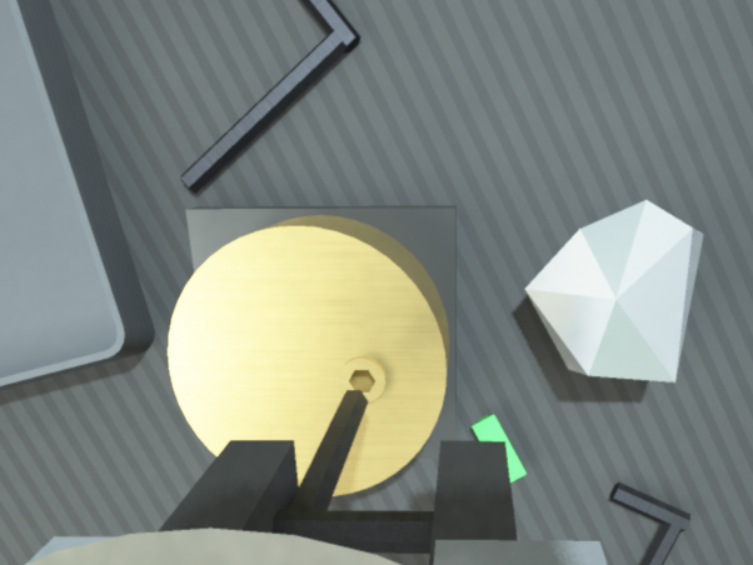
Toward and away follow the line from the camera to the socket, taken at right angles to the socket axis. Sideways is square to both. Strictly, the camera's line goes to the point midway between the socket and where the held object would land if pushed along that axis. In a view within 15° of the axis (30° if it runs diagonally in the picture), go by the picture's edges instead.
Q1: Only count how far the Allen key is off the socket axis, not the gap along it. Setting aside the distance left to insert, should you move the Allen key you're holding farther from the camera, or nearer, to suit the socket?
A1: Farther
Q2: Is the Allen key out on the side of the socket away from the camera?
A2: No
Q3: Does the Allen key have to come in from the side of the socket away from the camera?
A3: No
